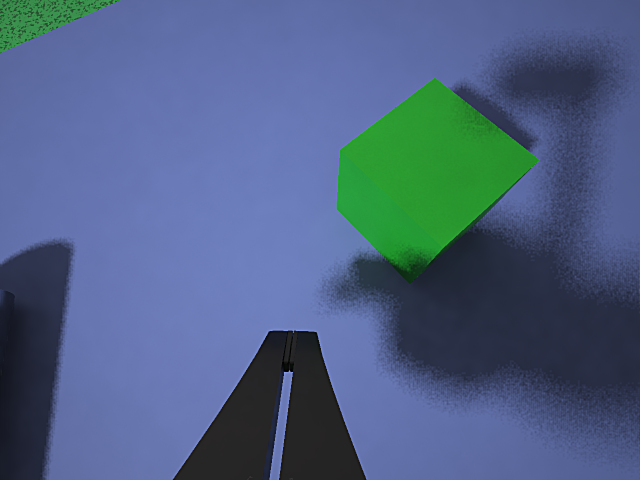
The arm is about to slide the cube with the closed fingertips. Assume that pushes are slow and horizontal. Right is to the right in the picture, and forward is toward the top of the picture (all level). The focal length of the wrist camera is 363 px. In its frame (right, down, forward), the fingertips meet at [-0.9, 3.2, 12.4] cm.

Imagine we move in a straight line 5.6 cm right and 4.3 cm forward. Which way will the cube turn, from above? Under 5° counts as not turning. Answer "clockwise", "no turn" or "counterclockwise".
counterclockwise

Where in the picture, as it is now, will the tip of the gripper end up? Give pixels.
[442, 218]

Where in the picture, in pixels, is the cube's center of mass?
[421, 188]

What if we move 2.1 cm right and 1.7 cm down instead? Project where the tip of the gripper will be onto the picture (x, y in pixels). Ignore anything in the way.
[351, 339]

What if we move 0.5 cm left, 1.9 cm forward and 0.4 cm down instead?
[283, 282]
